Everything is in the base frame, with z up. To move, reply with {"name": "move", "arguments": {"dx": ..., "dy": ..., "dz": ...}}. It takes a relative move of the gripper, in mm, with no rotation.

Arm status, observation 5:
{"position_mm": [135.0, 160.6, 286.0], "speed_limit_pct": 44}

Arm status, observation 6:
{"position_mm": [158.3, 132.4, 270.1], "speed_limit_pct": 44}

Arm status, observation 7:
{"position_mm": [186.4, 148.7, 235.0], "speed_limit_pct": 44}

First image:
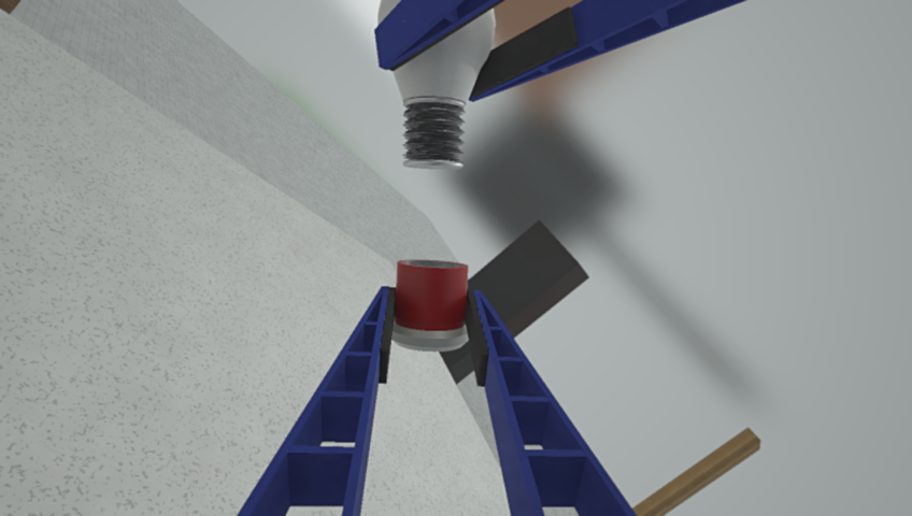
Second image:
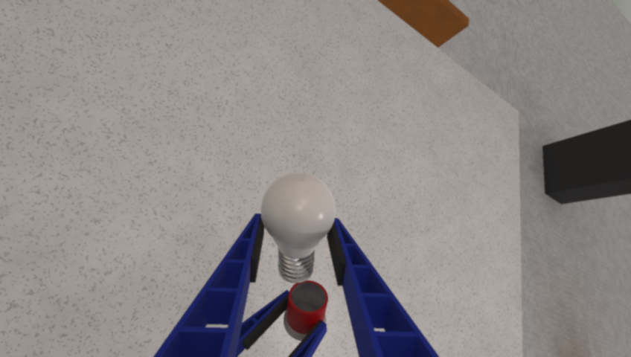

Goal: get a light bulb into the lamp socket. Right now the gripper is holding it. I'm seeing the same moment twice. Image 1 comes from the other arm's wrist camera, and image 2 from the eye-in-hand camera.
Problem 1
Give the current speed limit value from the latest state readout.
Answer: 44%
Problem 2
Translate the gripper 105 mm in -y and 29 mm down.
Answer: {"name": "move", "arguments": {"dx": 0.0, "dy": -105.0, "dz": -29.0}}
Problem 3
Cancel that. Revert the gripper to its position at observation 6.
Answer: {"name": "move", "arguments": {"dx": -28.1, "dy": -16.3, "dz": 35.1}}
